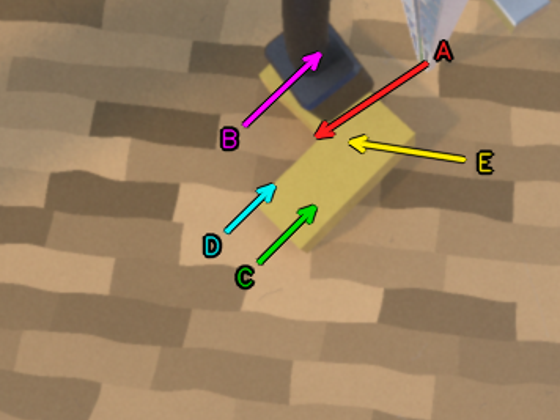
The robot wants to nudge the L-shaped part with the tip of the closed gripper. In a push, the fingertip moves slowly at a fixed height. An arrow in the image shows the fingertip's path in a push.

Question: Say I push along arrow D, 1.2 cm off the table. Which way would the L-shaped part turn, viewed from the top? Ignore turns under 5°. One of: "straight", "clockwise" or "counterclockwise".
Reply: straight
